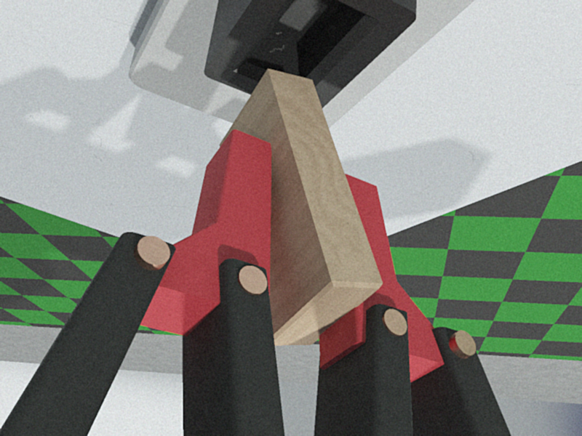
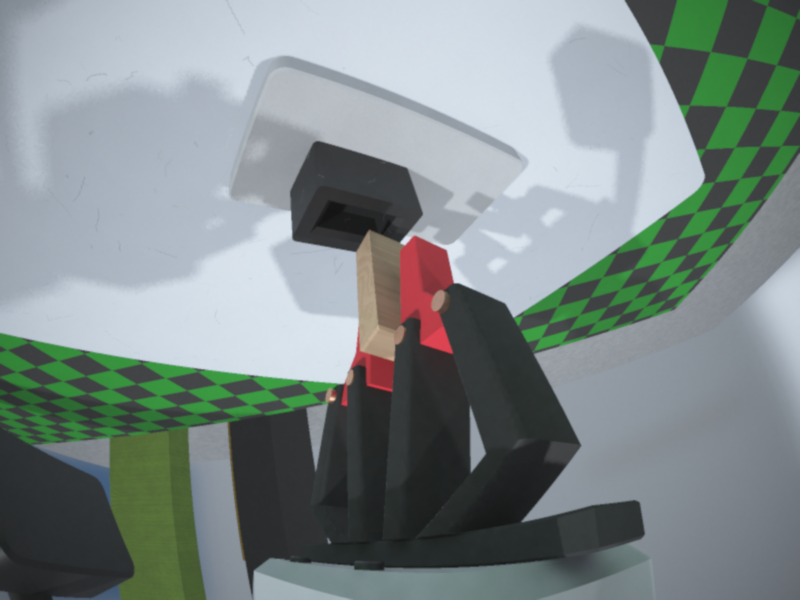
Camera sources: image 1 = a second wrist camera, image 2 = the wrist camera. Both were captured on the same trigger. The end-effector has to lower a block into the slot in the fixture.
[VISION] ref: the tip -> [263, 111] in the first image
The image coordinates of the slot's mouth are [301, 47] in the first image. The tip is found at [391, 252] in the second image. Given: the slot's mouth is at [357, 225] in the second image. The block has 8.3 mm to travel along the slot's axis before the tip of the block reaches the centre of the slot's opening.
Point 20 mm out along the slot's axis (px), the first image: [291, 134]
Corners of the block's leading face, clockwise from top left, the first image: [268, 69], [307, 79], [258, 147], [222, 140]
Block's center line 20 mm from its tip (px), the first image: [285, 190]
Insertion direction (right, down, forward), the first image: [0.10, -0.89, 0.44]
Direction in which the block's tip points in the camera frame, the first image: [-0.23, -0.83, 0.52]
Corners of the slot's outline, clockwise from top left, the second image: [331, 205], [397, 221], [380, 243], [317, 230]
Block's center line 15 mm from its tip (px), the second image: [395, 278]
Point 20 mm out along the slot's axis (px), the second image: [367, 272]
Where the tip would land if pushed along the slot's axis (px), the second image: [386, 234]
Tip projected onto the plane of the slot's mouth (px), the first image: [268, 78]
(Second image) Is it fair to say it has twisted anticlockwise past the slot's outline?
No
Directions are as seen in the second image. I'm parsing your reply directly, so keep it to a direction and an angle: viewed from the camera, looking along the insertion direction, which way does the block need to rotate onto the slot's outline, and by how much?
counterclockwise 2°
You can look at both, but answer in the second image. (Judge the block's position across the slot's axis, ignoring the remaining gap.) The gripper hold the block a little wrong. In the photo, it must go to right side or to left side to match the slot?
Left side
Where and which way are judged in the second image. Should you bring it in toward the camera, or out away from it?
In toward the camera
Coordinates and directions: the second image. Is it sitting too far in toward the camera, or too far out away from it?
Too far out away from it
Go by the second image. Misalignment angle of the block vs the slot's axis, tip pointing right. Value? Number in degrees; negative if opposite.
3
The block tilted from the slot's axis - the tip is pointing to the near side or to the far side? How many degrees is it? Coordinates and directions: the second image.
Far side, 20°
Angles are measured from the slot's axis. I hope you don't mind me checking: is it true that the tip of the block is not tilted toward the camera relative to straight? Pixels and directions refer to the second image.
Yes
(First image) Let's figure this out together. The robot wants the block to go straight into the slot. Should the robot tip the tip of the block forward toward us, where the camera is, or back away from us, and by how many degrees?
Forward toward us, 8 degrees.
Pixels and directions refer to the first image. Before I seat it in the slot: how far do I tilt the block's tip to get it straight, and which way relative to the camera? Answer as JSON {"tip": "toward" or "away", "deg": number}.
{"tip": "toward", "deg": 8}
